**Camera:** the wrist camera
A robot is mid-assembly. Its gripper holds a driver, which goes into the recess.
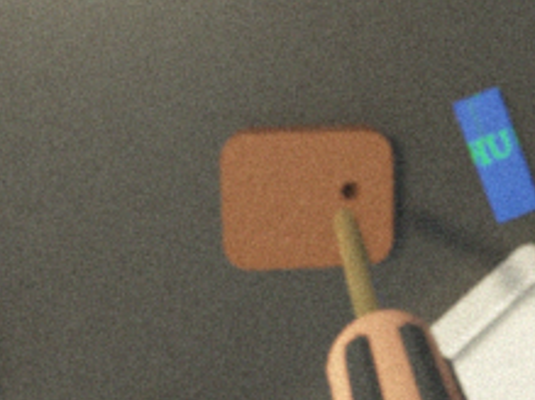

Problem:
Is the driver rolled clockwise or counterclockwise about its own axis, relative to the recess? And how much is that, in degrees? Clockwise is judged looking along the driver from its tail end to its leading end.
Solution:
Unclear from this view: somewhere between 23 degrees clockwise and 8 degrees counterclockwise. I'd look again from closer, or from another side.
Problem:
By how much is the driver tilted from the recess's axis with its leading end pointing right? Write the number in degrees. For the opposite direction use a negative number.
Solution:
-7
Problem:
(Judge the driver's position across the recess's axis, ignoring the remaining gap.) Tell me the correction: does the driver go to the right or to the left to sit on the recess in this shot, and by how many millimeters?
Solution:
To the right, 1.7 millimeters
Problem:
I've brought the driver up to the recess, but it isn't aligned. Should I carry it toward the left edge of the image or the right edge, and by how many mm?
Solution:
The right edge, 1.7 mm
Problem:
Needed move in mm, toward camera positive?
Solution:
-4.3 mm
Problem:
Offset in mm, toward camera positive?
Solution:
4.3 mm
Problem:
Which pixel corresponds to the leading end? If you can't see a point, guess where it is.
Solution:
x=344, y=216
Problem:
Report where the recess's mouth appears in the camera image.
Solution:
x=351, y=191
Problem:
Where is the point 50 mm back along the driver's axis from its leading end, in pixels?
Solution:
x=363, y=286
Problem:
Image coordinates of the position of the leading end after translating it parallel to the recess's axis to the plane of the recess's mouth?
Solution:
x=347, y=180
